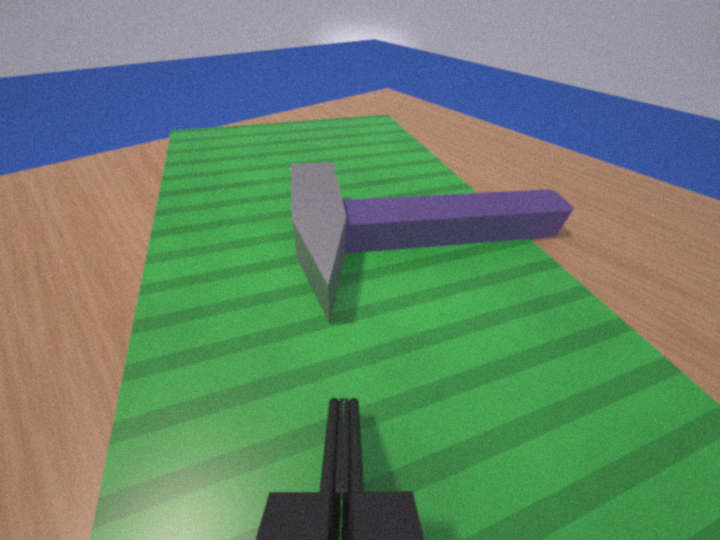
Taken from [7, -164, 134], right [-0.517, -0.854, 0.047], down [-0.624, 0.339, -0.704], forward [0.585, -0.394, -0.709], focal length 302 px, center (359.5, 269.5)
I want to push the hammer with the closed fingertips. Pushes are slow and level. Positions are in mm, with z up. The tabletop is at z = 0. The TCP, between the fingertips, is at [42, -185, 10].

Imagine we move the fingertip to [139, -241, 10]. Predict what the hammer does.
It slides along with almost no turn.

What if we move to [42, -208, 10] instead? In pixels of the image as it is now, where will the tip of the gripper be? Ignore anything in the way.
[392, 390]

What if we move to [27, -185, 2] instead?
[363, 465]

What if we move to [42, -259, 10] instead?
[478, 337]
